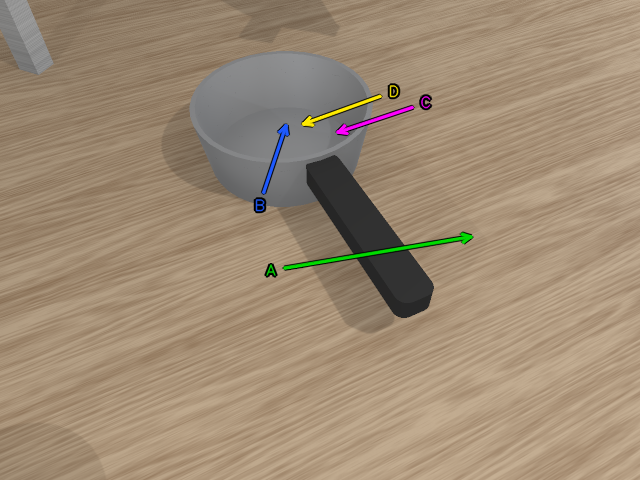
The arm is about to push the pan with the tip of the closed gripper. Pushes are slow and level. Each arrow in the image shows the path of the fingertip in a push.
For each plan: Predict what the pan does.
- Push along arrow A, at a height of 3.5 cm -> It slides, and turns counterclockwise by about 30° (seen from above).
